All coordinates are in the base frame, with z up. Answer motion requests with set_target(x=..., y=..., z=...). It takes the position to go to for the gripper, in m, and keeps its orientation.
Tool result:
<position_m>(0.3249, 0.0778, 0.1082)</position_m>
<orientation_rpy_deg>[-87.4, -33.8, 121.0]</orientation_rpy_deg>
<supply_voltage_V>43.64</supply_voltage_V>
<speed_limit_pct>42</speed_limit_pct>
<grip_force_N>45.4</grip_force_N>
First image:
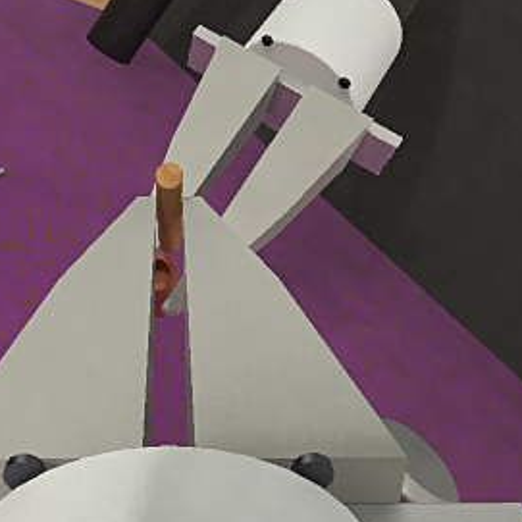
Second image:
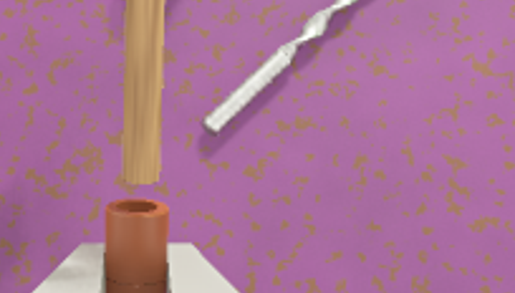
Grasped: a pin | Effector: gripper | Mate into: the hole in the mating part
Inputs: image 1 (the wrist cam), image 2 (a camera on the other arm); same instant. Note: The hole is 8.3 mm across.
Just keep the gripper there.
set_target(x=0.3249, y=0.0778, z=0.1082)
